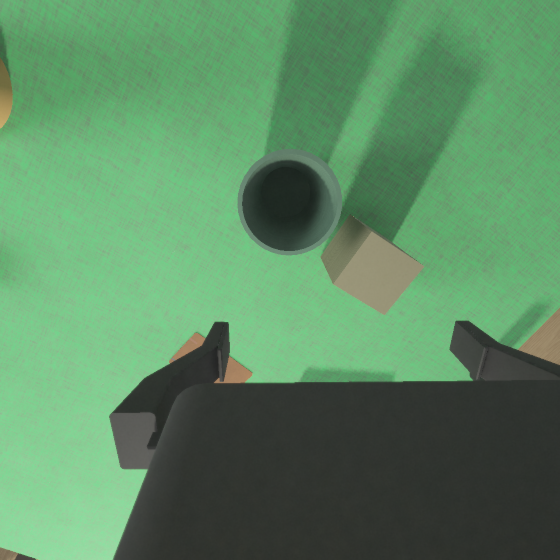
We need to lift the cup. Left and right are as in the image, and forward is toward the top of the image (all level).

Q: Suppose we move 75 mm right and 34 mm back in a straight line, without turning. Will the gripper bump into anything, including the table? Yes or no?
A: No
